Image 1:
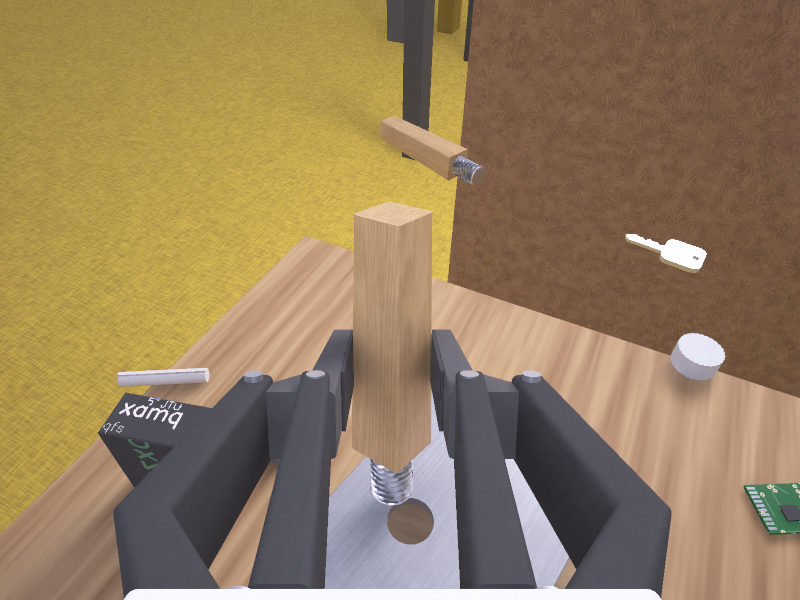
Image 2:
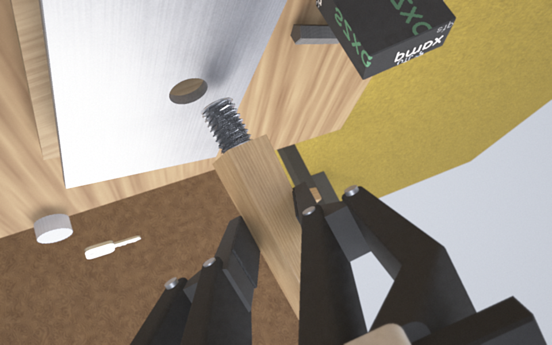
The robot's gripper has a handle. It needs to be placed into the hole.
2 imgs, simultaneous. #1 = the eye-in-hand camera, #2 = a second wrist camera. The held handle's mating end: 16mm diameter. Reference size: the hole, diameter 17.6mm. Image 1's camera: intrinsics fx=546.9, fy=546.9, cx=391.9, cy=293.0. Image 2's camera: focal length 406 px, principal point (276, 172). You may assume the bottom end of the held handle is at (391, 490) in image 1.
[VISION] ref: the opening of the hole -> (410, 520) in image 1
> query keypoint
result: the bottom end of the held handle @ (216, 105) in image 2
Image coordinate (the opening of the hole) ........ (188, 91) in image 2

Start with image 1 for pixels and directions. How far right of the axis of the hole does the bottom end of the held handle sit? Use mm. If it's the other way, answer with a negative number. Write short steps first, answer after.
Tip at (391, 490), hole at (410, 520)
Gap along the axis ≈ 7.7 mm
Pushed straight in, it lands at (391, 499)
Its miss has a component of 19.3 px left
Scale that way ≈ 2.65 px/mm
Offset = 19.3 / 2.65 = 7.3 mm
Answer: -7.3
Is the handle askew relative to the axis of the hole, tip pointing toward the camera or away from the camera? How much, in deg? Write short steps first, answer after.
Tip at (391, 490)
50 mm back along its center line: (392, 378)
If it were straight, that would be at (391, 412)
The difference has a component of 38.2 px away from the camera
At about 2.55 px/mm, that's 38.2 / 2.55 = 15.0 mm
Its rear end leans asin(15.0 / 50) = 17° that way, so its tip points toward the camera
Answer: toward, 17°
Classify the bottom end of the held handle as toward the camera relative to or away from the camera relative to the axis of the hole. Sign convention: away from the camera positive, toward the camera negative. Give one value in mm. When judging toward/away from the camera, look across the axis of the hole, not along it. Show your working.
Image 1: tip at (391, 490), hole at (410, 520)
Image 2: tip at (216, 105), hole at (188, 91)
Let g be the gap along the axis, d the offset away from image 1's camera, and s the offset to the right in image 1
s ≈ -7.3 mm
In image 1 it looks 10.0 mm out along the axis: 0.41 g + 0.91 d + 0.04 s = 10.0
In image 2 it looks 9.9 mm out along the axis: 0.82 g + 0.56 d + 0.11 s = 9.9
Solving: g = 7.7 mm, d = 7.8 mm
Answer: 7.8
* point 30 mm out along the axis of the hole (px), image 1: (412, 481)
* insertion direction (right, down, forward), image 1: [0.00, 0.73, 0.69]
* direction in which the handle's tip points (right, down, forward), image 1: [-0.01, 0.90, 0.44]
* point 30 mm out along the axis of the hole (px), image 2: (213, 148)
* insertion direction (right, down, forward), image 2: [-0.41, -0.85, 0.33]
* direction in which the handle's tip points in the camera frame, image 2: [-0.46, -0.89, 0.04]
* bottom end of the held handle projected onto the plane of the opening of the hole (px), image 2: (209, 91)
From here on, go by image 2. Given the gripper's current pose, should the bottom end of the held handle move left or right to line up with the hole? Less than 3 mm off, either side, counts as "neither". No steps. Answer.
left
